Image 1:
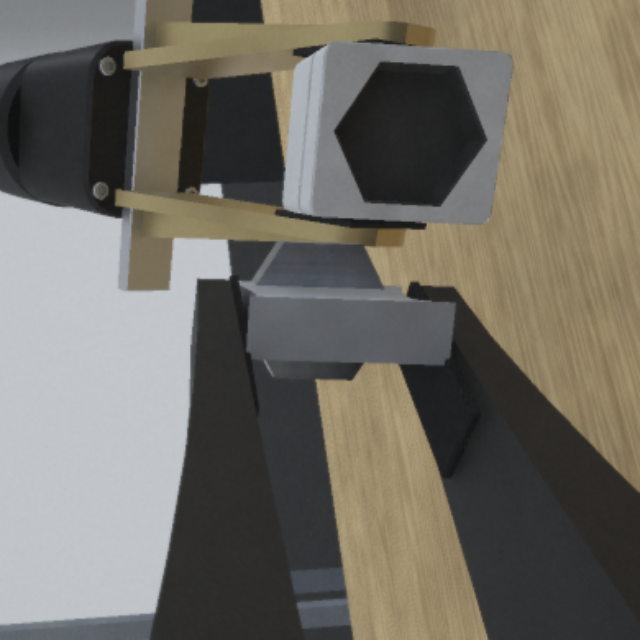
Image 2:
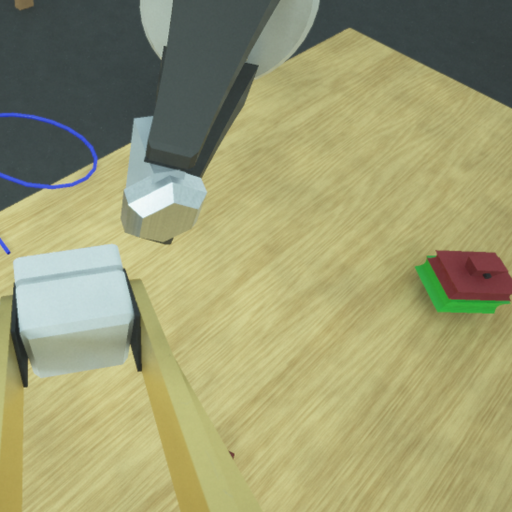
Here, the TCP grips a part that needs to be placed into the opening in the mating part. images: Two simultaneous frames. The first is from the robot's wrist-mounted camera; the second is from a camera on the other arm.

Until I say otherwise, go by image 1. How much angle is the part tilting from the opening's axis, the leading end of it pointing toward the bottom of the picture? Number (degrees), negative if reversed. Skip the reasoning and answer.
1.4
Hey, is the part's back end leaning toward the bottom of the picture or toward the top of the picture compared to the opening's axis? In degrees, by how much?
Up, 1.4°
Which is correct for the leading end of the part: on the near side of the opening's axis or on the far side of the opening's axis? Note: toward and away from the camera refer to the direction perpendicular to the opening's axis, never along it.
Near side
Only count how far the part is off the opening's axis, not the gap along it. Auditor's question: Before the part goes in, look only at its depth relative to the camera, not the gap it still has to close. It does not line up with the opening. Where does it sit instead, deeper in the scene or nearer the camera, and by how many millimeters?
Nearer the camera, 13.2 mm
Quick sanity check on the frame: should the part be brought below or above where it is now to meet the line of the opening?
Above
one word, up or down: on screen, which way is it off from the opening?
down
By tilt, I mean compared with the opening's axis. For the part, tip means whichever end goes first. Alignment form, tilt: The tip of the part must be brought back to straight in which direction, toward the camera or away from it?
The tip must be brought back 1.7° toward the camera.
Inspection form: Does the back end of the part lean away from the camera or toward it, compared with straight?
The back end leans 1.7° toward the camera.
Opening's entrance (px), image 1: (410, 135)
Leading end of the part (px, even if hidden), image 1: (306, 305)
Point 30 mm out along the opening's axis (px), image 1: (496, 122)
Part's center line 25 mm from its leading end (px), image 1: (345, 328)
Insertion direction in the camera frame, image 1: [-0.04, -0.21, 0.98]
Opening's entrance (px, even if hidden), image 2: (68, 280)
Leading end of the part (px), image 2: (168, 223)
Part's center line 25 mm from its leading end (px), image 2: (145, 160)
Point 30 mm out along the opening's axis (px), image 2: (56, 206)
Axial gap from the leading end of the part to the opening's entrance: 3.8 mm
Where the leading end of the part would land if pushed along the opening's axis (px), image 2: (171, 234)
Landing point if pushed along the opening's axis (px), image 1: (300, 301)
